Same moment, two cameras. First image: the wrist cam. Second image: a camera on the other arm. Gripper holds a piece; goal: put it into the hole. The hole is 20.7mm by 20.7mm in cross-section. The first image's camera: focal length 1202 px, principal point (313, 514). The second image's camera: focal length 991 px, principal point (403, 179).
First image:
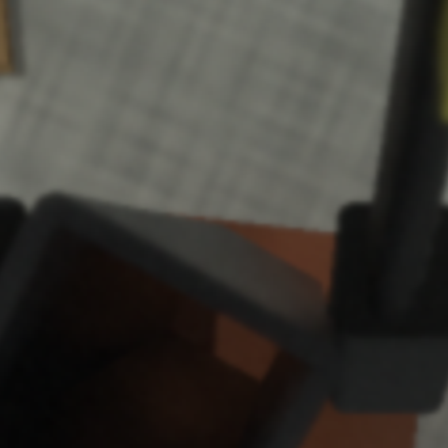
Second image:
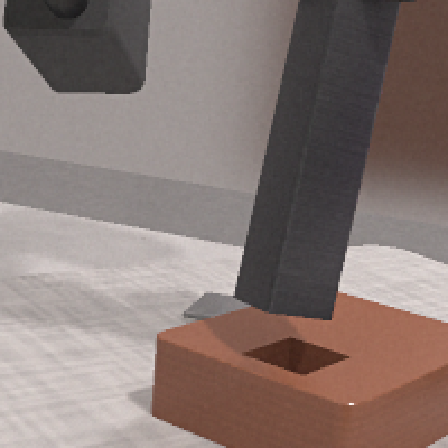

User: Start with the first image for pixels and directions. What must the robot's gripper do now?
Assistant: Swing the piece's rear end 12° toward the top of the picture, pivoting on its leading end. Turn it 23° anticlockwise, as seen from its rear end. Shift the piece 5.2 mm to the left and 0.9 mm toward the bottom of the picture. Then push it straight in.

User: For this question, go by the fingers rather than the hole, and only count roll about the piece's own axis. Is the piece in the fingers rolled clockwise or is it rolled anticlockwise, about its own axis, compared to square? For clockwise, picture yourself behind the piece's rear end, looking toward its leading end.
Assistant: Clockwise

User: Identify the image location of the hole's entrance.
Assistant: (212, 324)

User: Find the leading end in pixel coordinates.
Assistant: (240, 308)

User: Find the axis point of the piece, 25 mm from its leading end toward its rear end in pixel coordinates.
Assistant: (230, 318)

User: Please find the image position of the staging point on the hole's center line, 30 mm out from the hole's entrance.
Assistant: (198, 294)

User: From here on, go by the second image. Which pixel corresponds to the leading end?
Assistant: (282, 308)

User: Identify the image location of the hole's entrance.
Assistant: (296, 355)

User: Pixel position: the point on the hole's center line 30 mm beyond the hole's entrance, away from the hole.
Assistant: (307, 244)

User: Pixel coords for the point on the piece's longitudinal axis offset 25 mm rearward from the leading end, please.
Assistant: (302, 215)

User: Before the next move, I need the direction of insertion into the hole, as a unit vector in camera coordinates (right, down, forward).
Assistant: [-0.11, 0.98, 0.15]

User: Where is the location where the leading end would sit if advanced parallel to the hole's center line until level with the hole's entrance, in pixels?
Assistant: (278, 351)

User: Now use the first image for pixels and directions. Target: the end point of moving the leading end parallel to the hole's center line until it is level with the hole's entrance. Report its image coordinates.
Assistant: (243, 319)

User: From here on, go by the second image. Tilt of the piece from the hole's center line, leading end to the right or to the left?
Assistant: Left

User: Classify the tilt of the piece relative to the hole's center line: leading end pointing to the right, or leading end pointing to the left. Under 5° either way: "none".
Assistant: Left

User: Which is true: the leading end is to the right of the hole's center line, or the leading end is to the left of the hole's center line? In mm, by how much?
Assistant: 4.9 mm left

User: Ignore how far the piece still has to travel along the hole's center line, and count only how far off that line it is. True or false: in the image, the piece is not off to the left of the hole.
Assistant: False
